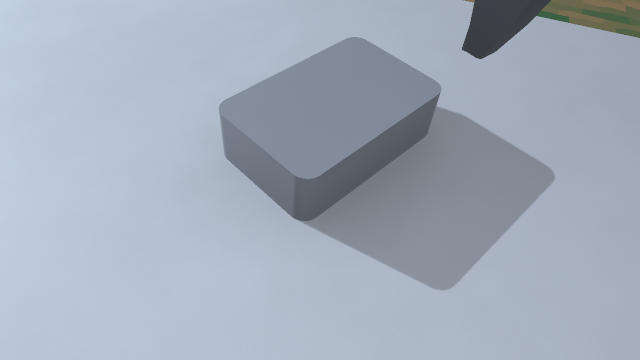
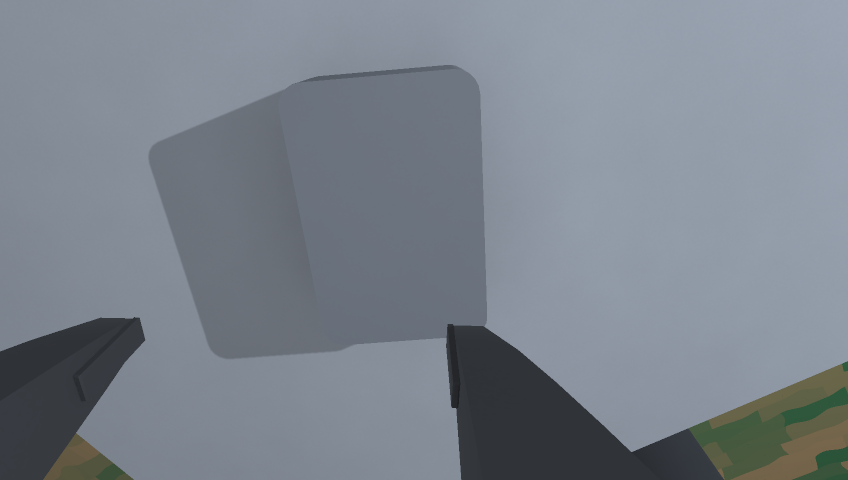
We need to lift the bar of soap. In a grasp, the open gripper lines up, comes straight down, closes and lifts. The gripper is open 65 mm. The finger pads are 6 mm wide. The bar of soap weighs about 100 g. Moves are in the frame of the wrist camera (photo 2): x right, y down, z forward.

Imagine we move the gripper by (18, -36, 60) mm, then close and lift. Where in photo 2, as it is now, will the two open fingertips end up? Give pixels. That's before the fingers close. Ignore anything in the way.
(301, 190) and (489, 195)

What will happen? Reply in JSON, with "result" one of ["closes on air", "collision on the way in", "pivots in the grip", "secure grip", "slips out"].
{"result": "secure grip"}

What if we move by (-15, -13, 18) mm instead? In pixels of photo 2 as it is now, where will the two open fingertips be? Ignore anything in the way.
(125, 264) and (383, 270)

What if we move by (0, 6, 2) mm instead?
(149, 353) and (446, 359)

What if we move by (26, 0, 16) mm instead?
(284, 317) and (545, 322)

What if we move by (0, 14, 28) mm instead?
(205, 361) and (441, 366)

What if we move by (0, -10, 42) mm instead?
(227, 269) and (439, 274)

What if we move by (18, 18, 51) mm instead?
(296, 353) and (495, 357)

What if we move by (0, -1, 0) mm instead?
(143, 323) and (446, 330)
